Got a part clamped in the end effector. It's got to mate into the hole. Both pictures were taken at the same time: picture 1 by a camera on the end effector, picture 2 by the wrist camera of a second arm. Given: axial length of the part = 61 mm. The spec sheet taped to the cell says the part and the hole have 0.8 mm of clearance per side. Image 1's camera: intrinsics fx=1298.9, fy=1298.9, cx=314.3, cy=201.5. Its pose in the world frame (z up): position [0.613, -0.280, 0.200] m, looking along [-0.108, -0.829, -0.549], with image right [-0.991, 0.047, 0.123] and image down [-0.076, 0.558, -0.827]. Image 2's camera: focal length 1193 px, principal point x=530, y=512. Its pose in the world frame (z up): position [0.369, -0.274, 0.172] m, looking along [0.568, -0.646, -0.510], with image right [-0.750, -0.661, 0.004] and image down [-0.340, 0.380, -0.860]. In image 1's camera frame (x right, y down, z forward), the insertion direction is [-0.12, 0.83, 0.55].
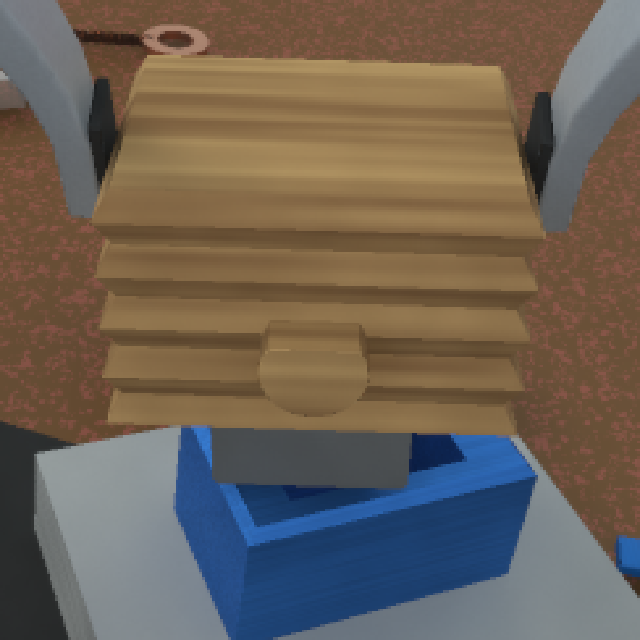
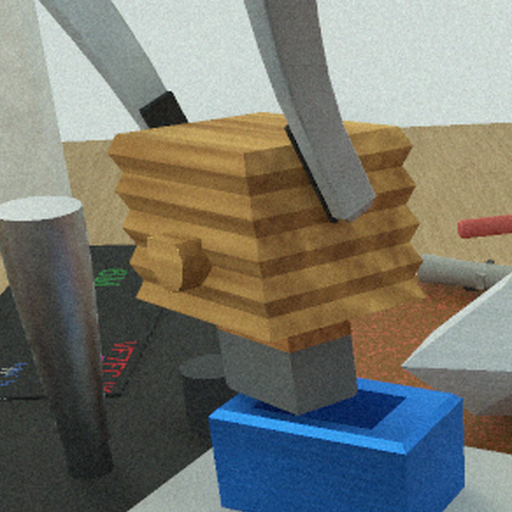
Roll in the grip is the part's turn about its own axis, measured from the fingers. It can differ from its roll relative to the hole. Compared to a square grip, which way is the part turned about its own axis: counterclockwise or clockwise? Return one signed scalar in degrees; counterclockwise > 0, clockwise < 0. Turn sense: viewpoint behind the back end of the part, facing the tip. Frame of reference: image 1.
0
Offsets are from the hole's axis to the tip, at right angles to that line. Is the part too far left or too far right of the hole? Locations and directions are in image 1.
left
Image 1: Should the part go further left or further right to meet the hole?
right
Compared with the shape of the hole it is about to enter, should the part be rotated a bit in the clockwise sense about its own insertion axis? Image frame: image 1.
No
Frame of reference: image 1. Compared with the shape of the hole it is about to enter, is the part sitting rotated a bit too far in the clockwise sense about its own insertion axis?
Yes
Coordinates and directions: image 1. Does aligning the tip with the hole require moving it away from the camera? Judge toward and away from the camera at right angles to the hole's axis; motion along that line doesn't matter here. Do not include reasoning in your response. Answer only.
Yes
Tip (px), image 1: x=311, y=450
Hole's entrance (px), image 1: x=357, y=440
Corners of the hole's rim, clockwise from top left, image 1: x=247, y=421, x=416, y=386, x=467, y=459, x=289, y=501
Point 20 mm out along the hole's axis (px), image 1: x=374, y=349
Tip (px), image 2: x=291, y=392
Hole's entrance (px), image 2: x=329, y=402
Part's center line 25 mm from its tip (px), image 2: x=277, y=291
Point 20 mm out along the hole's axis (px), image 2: x=322, y=324
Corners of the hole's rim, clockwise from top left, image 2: x=251, y=407, x=291, y=377, x=407, y=397, x=371, y=429
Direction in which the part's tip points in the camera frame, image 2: [0.05, 0.90, 0.43]
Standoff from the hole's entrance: 1.8 mm
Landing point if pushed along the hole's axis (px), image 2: x=292, y=399
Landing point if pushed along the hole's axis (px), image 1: x=309, y=458
